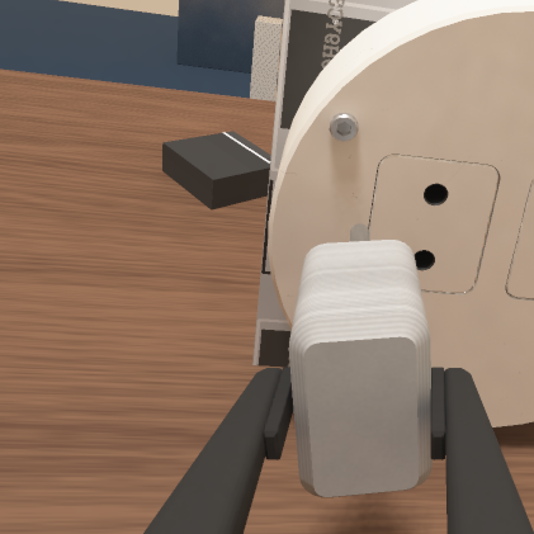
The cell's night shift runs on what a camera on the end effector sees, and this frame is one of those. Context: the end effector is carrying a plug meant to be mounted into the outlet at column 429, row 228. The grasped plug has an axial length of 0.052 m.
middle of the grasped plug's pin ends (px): (361, 269)
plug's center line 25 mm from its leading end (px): (362, 327)
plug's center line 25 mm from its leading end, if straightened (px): (363, 340)
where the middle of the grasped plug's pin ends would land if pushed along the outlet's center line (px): (360, 239)
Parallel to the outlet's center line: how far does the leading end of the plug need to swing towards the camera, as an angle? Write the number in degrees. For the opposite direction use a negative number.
7
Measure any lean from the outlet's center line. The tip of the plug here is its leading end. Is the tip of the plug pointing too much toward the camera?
No
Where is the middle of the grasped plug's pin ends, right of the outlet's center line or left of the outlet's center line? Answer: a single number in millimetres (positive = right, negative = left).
-17.5
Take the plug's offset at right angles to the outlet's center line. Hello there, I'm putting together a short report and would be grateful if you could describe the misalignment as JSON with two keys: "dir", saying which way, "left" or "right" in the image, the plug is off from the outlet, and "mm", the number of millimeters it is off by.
{"dir": "left", "mm": 17.5}
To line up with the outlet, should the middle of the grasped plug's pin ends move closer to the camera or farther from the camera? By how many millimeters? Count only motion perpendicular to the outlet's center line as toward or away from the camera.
0.4 mm closer
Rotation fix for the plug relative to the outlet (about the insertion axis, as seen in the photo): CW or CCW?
CW
